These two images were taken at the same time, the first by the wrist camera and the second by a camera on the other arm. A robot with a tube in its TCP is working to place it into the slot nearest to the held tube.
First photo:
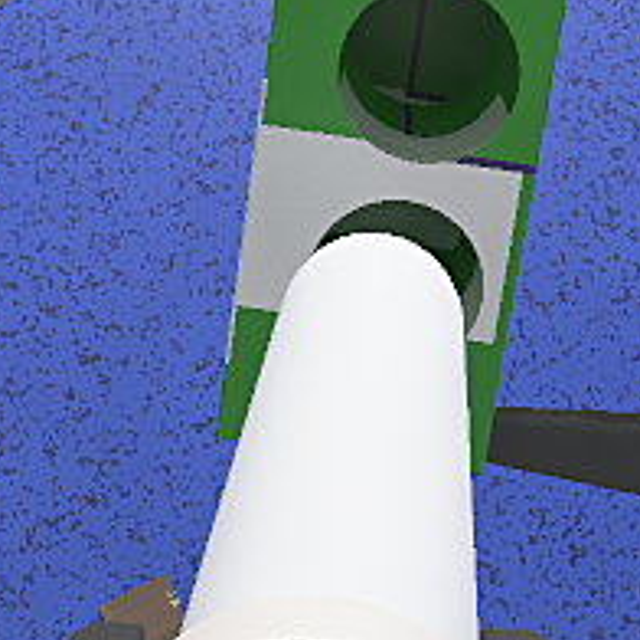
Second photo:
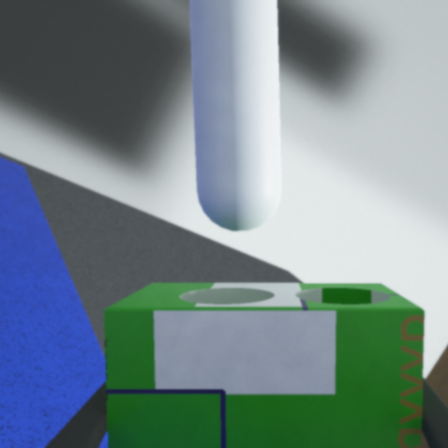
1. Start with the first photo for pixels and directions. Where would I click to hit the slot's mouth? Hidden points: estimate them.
x=395, y=286
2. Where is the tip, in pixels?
x=375, y=297
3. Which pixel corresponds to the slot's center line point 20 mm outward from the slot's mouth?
x=395, y=322
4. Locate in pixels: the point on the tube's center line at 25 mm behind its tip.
x=368, y=352
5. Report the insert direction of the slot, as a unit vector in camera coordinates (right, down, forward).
[0.01, -0.21, 0.98]
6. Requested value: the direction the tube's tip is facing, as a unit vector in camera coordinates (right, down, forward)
[0.04, -0.23, 0.97]
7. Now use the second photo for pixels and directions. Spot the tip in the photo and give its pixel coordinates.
x=240, y=231
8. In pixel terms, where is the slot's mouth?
x=227, y=295
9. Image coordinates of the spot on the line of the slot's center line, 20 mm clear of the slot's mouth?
x=227, y=234
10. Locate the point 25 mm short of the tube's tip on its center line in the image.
x=238, y=155
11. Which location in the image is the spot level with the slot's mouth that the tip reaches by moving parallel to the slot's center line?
x=240, y=293
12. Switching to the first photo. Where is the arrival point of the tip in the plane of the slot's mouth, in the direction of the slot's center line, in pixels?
x=376, y=261
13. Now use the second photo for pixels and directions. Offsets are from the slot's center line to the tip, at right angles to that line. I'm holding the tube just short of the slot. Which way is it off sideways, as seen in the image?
Right.
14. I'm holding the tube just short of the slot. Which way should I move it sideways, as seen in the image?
Left.
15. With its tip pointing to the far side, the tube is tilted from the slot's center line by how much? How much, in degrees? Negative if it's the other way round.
-1.6
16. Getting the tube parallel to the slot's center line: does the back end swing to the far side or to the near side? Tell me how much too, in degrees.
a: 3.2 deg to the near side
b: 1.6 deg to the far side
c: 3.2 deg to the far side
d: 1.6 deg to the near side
d
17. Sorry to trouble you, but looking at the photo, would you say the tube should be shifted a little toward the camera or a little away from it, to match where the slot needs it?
toward
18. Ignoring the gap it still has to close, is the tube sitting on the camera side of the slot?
No
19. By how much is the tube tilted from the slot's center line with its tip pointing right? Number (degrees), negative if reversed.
1.4
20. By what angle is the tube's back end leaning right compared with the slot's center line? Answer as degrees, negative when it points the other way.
-1.4
